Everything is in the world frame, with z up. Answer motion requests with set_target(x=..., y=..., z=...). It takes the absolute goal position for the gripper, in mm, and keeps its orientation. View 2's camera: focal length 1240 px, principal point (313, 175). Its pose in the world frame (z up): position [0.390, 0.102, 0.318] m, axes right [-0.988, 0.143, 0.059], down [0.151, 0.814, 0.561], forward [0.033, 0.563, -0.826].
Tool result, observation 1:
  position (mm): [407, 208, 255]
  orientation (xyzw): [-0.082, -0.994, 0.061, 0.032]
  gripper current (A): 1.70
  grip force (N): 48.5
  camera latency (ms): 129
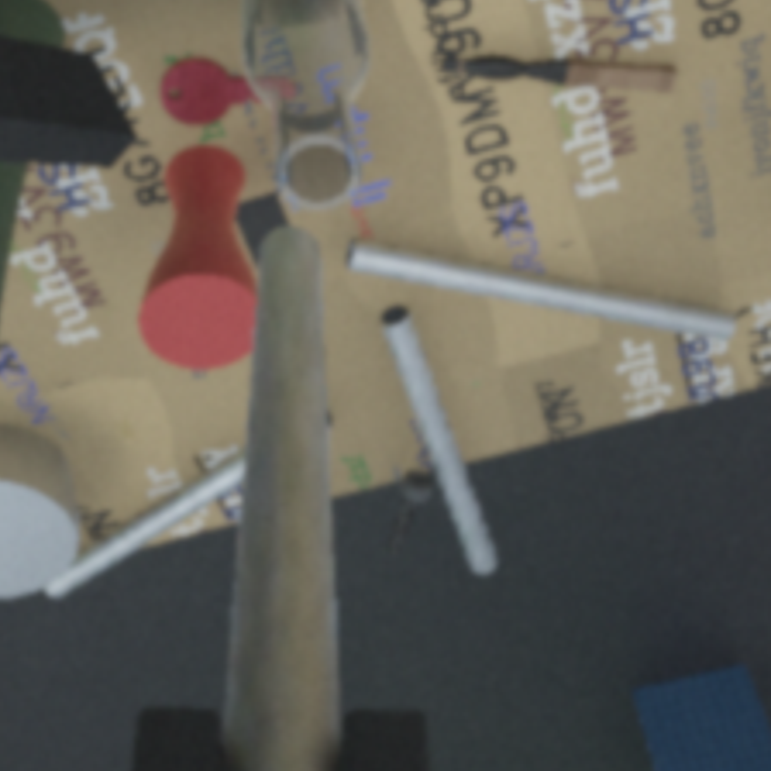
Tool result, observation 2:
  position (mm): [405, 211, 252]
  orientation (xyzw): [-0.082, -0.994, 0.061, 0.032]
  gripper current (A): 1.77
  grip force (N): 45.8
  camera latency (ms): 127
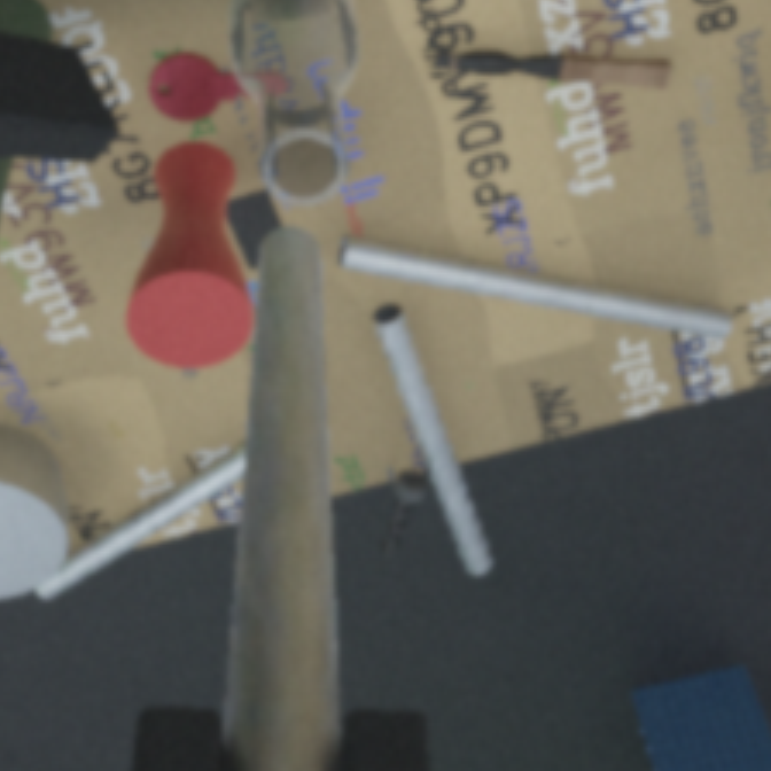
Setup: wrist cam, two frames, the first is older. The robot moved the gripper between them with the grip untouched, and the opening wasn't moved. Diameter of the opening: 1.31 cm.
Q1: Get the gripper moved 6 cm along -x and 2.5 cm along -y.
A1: set_target(x=345, y=186, z=252)
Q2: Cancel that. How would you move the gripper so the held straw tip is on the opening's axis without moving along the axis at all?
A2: set_target(x=401, y=207, z=252)
